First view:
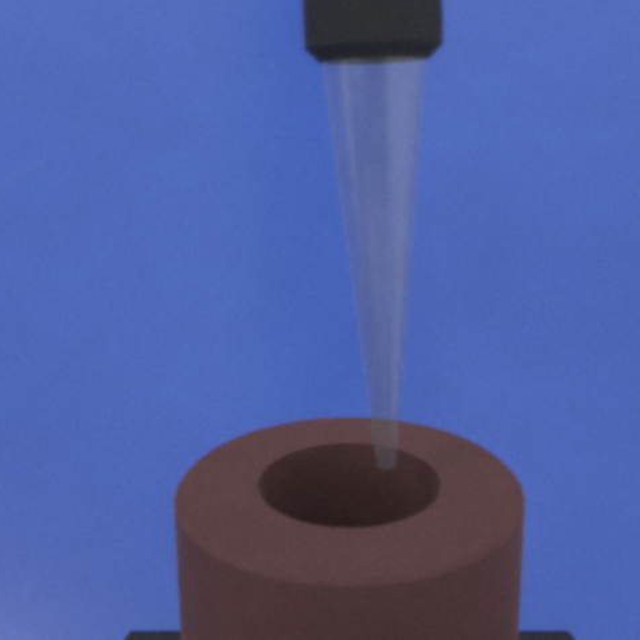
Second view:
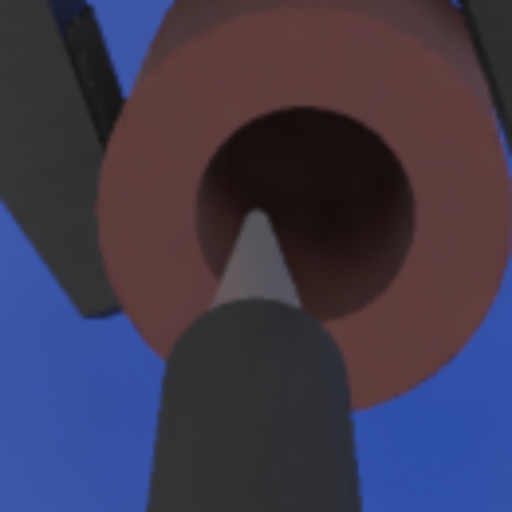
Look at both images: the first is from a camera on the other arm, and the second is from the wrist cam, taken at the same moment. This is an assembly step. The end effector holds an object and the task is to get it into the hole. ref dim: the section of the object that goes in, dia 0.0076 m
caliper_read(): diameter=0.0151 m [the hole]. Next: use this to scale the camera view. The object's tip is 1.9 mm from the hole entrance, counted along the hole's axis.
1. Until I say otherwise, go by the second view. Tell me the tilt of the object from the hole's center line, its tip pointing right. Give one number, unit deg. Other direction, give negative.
-2.2
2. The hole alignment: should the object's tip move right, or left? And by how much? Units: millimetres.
right, 3.2 mm
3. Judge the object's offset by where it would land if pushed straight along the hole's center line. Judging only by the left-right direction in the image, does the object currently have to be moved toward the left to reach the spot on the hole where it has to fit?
No
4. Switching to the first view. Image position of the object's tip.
x=386, y=465
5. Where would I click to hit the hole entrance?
x=349, y=480
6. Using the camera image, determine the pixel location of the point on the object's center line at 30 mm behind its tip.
x=374, y=86
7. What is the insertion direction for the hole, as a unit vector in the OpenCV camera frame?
[0.00, 0.98, 0.21]
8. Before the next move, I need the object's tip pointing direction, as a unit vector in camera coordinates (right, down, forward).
[0.04, 0.98, 0.20]
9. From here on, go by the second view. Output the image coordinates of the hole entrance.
x=305, y=215
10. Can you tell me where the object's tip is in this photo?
x=257, y=222
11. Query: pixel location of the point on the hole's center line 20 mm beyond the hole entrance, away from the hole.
x=297, y=307
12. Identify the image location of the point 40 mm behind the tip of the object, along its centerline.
x=255, y=439
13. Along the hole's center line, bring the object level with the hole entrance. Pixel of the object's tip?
x=258, y=214
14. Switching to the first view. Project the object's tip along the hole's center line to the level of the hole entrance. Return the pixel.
x=386, y=487
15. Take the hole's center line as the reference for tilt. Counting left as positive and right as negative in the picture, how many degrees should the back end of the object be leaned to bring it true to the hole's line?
-2.2°
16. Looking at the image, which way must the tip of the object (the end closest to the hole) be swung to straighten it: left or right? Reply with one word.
left
